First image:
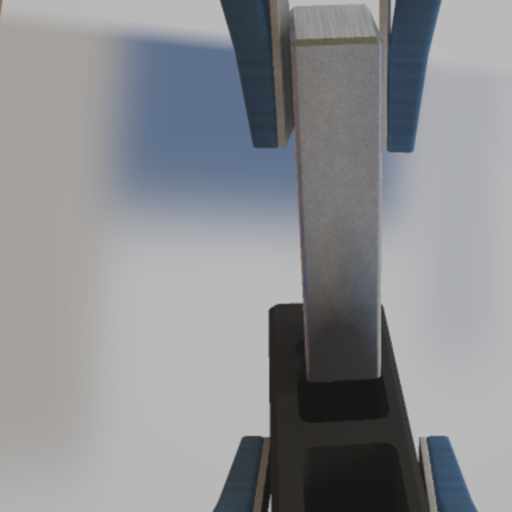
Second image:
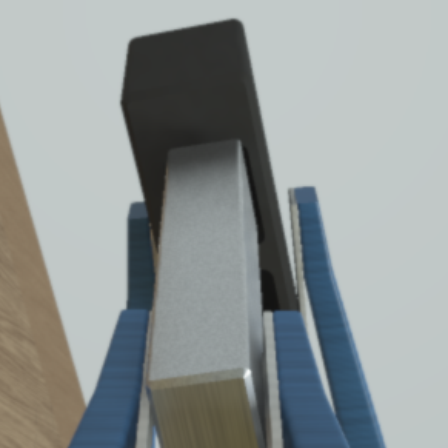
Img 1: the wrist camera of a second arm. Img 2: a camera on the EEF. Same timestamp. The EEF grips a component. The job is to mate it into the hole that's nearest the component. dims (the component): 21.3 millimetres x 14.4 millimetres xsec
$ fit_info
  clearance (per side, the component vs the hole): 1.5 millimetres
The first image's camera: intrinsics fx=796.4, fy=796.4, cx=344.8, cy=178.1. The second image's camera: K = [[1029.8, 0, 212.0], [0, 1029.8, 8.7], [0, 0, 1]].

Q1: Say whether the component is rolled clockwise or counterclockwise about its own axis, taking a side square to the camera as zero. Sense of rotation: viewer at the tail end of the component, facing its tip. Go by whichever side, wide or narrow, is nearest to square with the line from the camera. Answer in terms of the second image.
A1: counterclockwise
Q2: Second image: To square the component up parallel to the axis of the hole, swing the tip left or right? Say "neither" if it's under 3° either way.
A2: neither
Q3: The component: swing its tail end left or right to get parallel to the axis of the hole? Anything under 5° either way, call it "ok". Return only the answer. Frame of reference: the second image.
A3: ok
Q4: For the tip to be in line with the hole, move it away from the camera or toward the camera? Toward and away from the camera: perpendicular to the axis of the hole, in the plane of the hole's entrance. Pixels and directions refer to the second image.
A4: away
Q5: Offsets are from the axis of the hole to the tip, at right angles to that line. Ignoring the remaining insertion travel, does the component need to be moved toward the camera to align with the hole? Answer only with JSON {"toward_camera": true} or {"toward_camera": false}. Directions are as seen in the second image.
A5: {"toward_camera": false}
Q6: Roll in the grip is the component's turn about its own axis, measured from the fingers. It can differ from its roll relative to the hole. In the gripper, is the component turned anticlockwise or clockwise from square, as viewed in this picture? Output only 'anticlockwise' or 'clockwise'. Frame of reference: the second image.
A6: anticlockwise
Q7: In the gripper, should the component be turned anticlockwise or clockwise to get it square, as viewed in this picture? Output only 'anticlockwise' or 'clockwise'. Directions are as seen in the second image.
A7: clockwise
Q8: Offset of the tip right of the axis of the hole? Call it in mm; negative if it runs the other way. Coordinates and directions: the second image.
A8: -0.2
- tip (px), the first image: (340, 348)
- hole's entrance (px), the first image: (340, 376)
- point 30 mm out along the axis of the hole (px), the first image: (342, 251)
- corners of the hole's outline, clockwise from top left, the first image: (294, 340), (375, 336), (391, 418), (299, 423)
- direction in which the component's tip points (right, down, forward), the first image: [0.02, 0.89, 0.46]
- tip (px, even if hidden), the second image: (212, 189)
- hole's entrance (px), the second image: (214, 201)
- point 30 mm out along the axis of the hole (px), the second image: (219, 290)
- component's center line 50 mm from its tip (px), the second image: (211, 353)
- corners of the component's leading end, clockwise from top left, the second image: (172, 150), (236, 140), (252, 226), (190, 235)
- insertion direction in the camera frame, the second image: [-0.03, -0.35, 0.94]
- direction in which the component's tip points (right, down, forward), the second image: [0.01, -0.34, 0.94]
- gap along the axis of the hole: 3.3 mm
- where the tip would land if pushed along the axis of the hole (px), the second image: (212, 180)
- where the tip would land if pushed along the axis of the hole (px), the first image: (340, 360)
